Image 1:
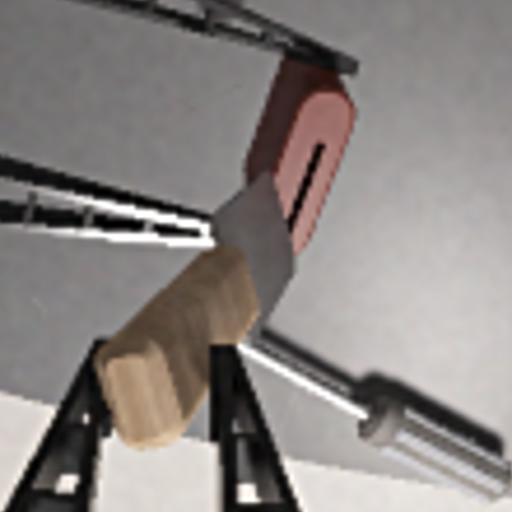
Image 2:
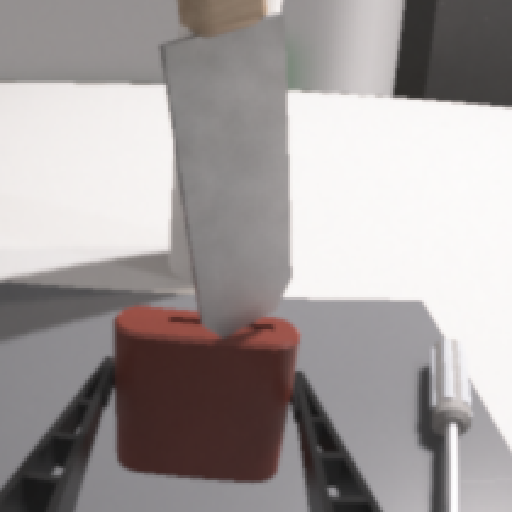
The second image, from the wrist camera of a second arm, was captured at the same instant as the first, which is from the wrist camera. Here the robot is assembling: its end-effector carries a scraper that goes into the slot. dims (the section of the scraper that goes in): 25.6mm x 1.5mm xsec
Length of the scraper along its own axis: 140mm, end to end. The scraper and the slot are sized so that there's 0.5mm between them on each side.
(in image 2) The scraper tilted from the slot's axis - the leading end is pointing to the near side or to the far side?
Far side
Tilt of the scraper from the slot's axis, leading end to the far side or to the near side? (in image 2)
Far side
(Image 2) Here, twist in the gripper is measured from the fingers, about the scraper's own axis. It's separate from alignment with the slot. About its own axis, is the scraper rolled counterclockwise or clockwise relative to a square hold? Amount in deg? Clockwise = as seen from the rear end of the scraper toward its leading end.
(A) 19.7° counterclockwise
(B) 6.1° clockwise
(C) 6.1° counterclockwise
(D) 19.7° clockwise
A
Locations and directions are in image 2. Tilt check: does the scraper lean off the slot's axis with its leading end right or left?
Right
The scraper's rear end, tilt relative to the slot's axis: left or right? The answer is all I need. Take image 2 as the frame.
Left
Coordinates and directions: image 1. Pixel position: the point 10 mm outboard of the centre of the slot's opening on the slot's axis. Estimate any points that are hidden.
(307, 206)
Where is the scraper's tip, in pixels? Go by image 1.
(283, 215)
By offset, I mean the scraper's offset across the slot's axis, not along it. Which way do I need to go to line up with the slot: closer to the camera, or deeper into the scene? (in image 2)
Deeper into the scene.
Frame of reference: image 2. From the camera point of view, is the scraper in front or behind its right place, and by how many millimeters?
In front, 3 mm
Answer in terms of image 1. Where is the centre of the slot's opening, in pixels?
(303, 190)
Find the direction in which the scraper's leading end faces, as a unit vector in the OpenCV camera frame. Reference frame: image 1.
[0.22, 0.02, 0.98]
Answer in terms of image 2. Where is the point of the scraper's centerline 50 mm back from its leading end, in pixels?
(235, 144)
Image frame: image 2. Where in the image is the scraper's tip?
(249, 323)
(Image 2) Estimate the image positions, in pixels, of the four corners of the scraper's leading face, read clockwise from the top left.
(221, 337), (274, 308), (276, 310), (223, 339)
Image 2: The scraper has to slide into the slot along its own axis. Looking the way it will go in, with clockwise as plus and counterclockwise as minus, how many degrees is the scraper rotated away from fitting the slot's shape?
-35.4°
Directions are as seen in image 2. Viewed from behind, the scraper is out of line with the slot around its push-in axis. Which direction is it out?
Counterclockwise
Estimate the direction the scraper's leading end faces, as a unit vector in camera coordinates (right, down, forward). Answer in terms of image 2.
[0.09, 0.83, 0.54]
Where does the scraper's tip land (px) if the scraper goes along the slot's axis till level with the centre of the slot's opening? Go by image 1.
(282, 212)
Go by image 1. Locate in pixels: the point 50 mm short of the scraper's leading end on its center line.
(250, 257)
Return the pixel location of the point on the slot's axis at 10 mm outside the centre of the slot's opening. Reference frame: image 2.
(224, 288)
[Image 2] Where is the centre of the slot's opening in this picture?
(221, 323)
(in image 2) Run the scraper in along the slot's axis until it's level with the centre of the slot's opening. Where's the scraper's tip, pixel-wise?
(248, 331)
